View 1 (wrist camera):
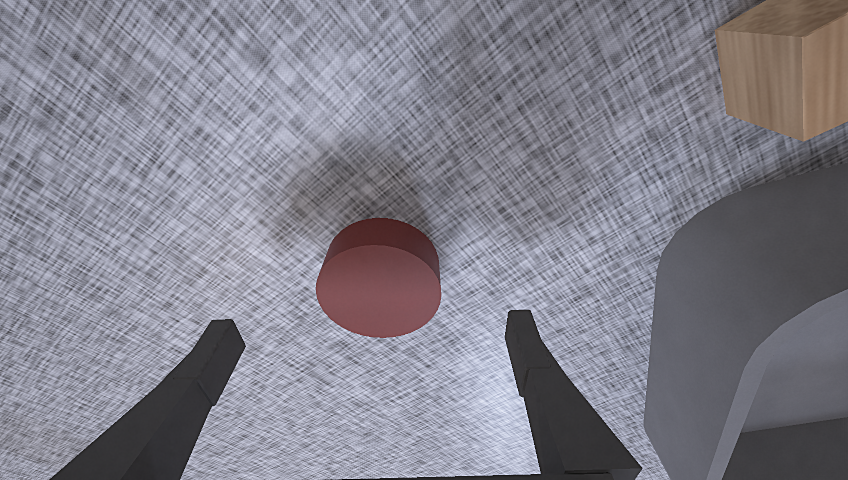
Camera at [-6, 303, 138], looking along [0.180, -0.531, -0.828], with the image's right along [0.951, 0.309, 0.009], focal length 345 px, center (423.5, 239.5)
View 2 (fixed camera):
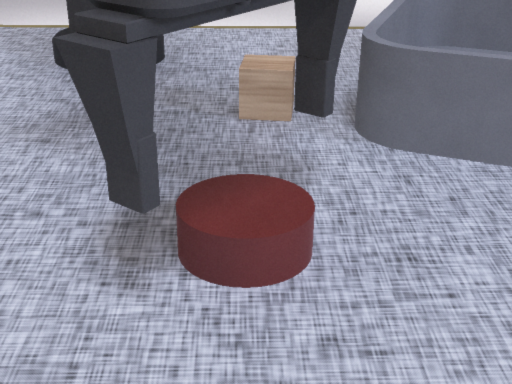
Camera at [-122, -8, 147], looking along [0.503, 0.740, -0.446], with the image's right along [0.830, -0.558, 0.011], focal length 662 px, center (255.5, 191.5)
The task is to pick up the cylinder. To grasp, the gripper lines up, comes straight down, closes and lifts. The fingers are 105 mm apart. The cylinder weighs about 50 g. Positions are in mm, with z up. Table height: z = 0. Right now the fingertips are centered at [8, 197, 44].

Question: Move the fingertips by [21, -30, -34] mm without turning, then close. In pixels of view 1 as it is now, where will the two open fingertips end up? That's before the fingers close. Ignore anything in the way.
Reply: [307, 328] and [504, 322]

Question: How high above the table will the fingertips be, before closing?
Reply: 11 mm

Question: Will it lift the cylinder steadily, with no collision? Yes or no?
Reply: No

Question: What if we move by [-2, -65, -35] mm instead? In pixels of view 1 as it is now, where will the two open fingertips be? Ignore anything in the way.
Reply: [259, 357] and [440, 352]

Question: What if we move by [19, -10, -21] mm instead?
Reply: [300, 319] and [524, 312]
